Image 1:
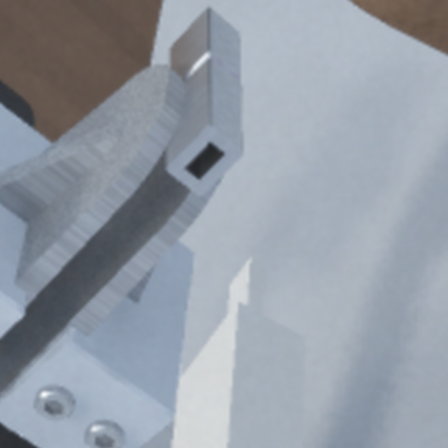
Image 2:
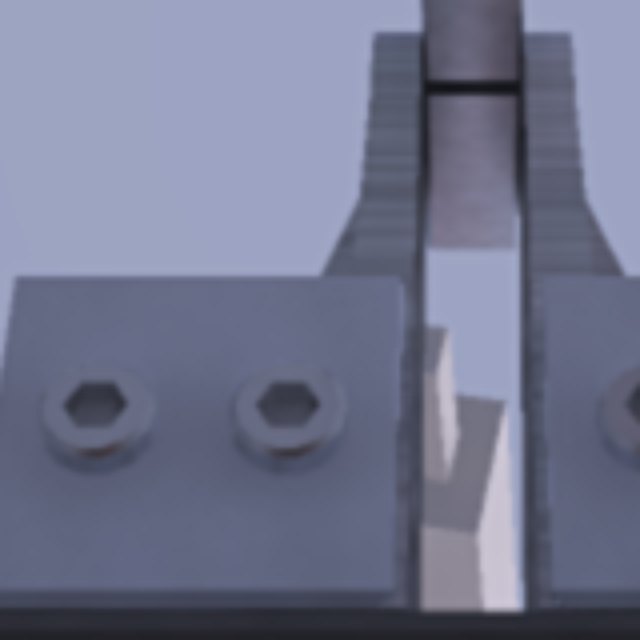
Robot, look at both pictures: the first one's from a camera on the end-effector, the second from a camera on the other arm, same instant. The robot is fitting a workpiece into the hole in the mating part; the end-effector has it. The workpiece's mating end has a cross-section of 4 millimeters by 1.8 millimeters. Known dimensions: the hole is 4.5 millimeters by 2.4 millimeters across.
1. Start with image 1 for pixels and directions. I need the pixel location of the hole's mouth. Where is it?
[204, 161]

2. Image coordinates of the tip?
[247, 275]

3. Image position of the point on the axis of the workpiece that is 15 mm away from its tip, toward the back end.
[241, 363]

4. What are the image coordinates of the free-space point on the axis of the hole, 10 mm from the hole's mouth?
[204, 209]

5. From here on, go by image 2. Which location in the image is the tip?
[429, 349]

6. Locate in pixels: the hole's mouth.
[472, 197]

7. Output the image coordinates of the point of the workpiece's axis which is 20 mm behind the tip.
[443, 498]

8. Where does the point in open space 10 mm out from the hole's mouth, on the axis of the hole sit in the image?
[472, 286]

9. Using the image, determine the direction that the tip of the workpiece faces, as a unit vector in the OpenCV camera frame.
[-0.04, -0.63, -0.78]

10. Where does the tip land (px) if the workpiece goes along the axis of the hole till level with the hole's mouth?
[424, 150]

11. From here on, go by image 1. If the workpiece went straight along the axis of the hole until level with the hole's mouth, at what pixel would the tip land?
[244, 156]

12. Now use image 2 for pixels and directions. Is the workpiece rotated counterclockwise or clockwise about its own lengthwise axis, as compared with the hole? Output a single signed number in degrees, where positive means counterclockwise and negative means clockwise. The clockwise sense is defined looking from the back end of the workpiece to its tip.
11

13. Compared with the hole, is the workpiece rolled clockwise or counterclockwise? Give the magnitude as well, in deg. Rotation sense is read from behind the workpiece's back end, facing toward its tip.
11° counterclockwise

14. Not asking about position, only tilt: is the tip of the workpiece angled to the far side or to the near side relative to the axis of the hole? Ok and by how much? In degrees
2° to the far side

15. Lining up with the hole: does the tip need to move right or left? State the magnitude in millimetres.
3 mm right

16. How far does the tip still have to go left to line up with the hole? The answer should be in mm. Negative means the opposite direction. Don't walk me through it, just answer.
-3

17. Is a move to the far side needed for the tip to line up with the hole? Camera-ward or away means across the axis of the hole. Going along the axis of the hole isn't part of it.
No

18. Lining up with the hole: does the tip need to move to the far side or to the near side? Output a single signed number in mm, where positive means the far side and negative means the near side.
-3
